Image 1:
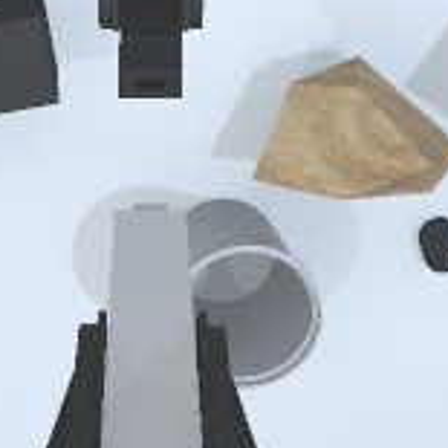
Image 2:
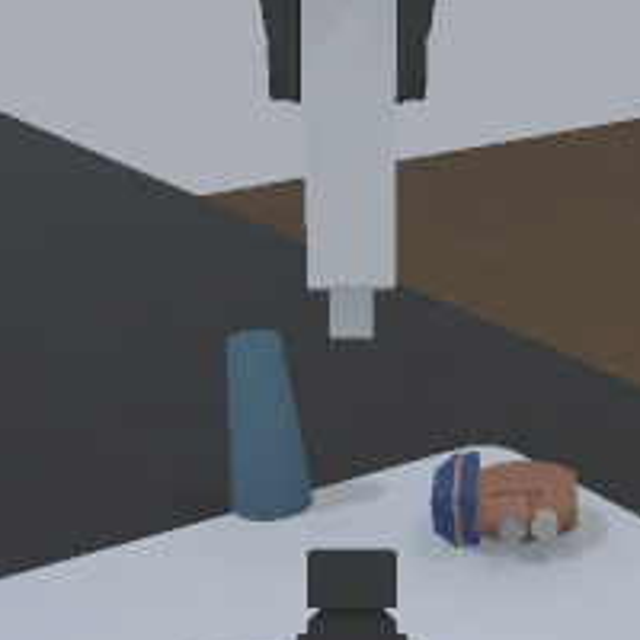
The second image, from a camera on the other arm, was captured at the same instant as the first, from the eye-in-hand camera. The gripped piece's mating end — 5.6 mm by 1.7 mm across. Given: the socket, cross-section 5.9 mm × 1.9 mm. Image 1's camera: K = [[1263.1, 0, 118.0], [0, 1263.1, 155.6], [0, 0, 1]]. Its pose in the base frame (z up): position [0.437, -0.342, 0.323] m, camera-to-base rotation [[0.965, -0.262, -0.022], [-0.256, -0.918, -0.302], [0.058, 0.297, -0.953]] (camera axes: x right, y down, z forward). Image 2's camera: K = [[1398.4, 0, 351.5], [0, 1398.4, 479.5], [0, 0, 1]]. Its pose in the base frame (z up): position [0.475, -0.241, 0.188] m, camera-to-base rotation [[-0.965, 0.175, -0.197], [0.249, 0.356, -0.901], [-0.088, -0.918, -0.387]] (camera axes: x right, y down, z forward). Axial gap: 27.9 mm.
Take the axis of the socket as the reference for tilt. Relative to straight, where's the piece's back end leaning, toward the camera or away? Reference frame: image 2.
It's leaning toward the camera.
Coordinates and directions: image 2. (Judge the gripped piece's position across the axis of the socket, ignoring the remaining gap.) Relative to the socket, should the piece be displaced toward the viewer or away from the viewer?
Toward the viewer
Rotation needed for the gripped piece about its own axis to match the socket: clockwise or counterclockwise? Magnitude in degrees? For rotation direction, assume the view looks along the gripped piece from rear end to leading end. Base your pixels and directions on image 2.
Hard to tell from this view: probably between 15 deg clockwise and 14 deg counterclockwise. I'd look again from closer, or from another side.
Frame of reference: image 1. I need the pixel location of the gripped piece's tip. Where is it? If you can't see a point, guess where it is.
[149, 207]
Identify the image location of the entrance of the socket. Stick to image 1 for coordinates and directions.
[150, 85]
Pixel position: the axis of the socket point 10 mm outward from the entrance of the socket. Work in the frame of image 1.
[150, 125]
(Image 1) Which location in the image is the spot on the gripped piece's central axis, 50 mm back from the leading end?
[151, 442]
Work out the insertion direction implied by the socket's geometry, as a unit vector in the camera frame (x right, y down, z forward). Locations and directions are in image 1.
[0.02, -0.71, 0.71]
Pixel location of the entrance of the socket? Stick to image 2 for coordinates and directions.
[352, 550]
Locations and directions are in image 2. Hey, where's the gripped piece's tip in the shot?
[351, 336]
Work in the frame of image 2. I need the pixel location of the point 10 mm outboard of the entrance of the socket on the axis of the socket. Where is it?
[352, 472]
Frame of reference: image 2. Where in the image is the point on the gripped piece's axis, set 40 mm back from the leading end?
[348, 22]
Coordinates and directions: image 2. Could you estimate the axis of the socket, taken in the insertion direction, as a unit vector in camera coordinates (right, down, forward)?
[0.00, 1.00, -0.08]
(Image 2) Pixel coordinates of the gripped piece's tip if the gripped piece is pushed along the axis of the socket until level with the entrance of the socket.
[351, 550]
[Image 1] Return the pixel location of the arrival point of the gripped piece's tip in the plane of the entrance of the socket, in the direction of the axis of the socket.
[150, 90]
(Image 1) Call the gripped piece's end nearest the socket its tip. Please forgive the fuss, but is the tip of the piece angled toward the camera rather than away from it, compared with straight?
No
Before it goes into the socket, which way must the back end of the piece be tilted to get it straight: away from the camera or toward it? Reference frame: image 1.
The back end must be tilted 11° away from the camera.
